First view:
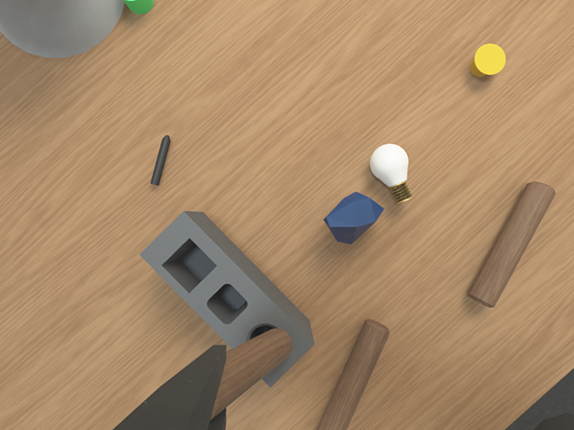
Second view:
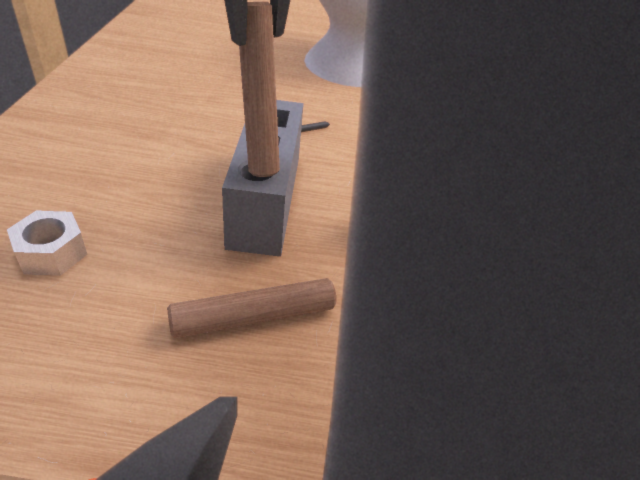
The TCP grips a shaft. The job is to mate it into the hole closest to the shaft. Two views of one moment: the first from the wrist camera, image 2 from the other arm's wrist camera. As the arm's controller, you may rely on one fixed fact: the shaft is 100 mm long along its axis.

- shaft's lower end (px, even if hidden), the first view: (278, 344)
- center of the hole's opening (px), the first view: (265, 342)
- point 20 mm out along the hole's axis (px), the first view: (263, 354)
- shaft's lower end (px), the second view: (264, 173)
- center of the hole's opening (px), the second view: (256, 169)
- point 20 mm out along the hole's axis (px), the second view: (257, 143)
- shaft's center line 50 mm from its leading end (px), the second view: (259, 93)
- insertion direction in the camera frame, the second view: [-0.10, 0.72, 0.68]
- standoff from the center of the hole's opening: 3 mm
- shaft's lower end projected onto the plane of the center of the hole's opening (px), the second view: (264, 176)
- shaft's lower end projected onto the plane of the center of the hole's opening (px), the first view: (278, 342)

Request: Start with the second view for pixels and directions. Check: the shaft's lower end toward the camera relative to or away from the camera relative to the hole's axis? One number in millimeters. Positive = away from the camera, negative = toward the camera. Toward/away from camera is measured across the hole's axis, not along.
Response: -7

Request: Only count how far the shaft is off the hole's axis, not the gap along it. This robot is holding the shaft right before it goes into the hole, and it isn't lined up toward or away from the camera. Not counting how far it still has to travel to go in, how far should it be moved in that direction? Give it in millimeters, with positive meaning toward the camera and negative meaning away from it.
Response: -7 mm

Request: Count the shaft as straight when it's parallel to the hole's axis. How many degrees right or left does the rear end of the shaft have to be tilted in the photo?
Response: 5° right.

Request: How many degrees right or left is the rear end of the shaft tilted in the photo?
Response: 5° left.

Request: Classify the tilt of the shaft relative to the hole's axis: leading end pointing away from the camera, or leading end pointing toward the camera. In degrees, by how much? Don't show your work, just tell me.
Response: toward, 18°

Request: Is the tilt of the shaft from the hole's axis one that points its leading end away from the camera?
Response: no
